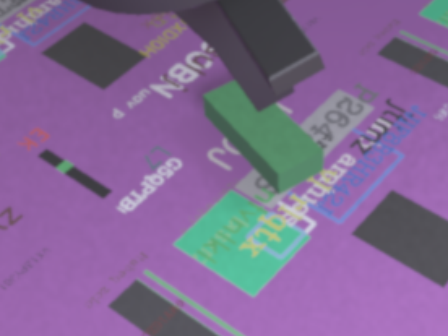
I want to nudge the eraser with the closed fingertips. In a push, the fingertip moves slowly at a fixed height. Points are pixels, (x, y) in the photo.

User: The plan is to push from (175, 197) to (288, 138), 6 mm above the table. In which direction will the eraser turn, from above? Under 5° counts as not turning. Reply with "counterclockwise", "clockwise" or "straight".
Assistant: counterclockwise
